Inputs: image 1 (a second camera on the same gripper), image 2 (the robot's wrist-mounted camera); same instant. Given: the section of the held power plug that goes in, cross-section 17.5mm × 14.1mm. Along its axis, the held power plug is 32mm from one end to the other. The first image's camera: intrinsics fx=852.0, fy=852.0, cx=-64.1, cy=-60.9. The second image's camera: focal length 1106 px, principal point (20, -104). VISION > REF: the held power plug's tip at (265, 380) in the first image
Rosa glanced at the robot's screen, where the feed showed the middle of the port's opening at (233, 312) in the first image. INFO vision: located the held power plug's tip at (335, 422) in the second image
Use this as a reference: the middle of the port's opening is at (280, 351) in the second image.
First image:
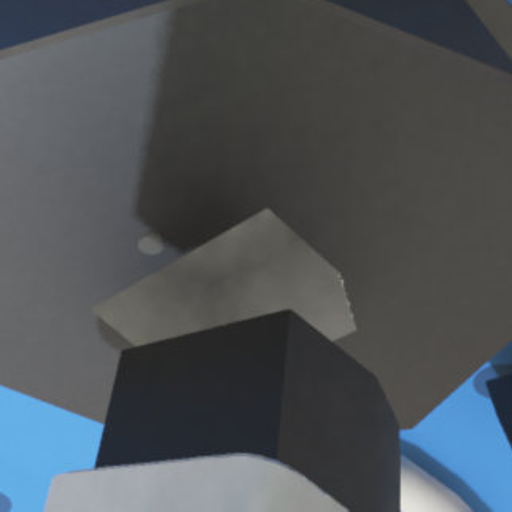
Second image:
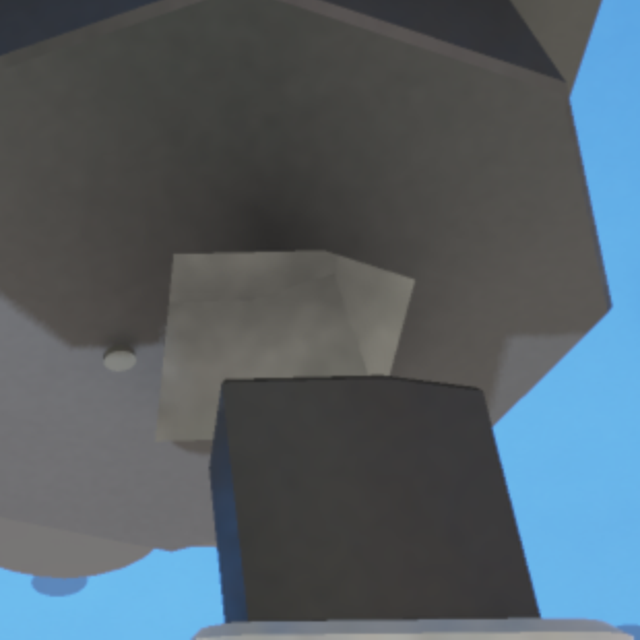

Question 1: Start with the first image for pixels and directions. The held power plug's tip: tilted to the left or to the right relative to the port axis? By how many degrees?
right, 17 degrees
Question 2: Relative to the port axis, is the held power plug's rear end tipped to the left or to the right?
left
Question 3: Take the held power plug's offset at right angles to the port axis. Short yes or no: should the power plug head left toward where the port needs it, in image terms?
Yes
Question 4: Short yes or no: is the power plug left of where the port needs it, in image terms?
No
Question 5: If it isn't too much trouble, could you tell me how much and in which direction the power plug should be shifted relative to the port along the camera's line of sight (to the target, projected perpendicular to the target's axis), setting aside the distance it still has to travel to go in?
1.5 mm toward the camera
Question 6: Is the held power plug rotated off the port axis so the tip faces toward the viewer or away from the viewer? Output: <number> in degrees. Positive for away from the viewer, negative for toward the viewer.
-8
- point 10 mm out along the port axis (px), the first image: (255, 428)
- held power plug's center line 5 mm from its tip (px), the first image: (258, 445)
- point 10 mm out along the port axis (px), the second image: (322, 508)
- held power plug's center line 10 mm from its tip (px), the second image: (369, 624)
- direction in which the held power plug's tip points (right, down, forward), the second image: [0.00, -0.76, 0.65]
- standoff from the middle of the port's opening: 5.2 mm
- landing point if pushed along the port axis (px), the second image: (312, 346)
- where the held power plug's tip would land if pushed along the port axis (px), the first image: (253, 323)
